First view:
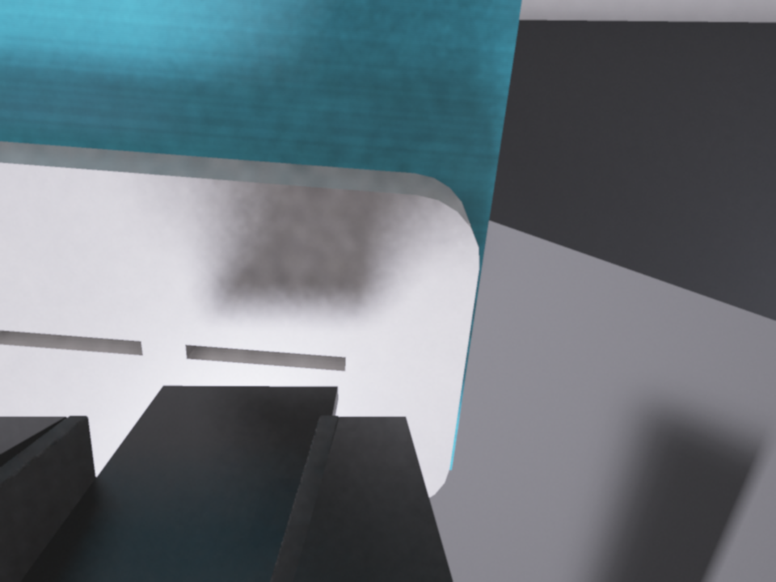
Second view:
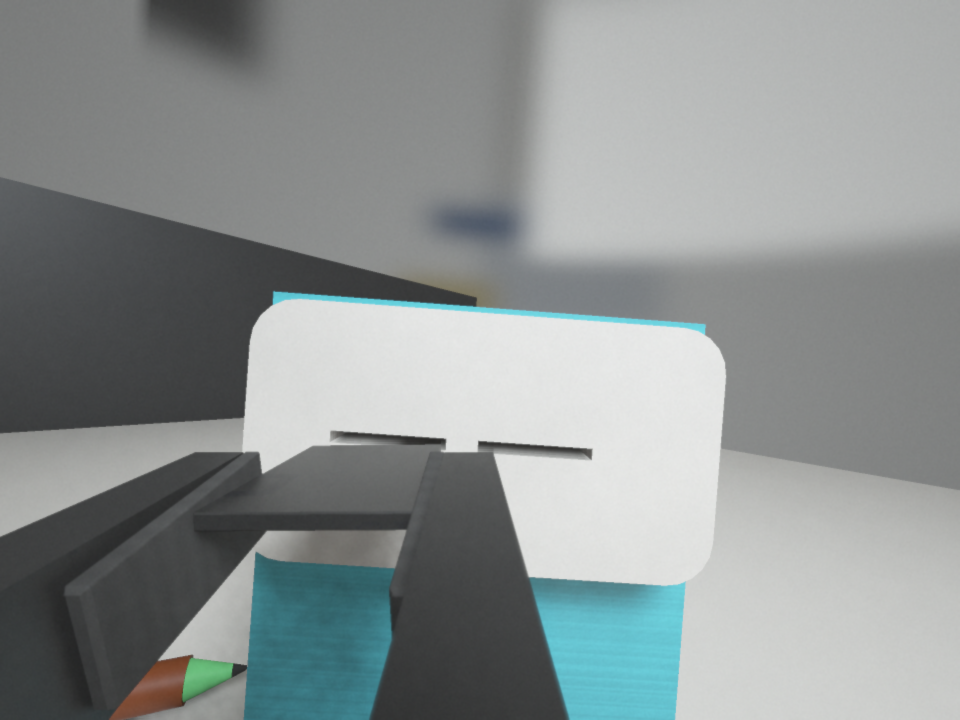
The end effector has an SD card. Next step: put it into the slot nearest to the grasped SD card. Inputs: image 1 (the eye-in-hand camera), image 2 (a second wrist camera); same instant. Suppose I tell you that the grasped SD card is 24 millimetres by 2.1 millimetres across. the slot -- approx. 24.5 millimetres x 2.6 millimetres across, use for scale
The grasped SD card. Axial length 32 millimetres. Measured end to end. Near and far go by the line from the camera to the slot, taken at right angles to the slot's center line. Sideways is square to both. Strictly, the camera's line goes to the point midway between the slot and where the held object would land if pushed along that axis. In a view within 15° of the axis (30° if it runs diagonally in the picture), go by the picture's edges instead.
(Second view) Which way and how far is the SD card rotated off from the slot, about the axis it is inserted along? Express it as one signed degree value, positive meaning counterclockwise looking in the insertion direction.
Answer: +4°
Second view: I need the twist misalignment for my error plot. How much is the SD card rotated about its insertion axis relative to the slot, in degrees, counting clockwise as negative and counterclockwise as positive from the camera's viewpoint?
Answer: 4°
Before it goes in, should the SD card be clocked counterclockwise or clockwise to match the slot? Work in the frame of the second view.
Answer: clockwise
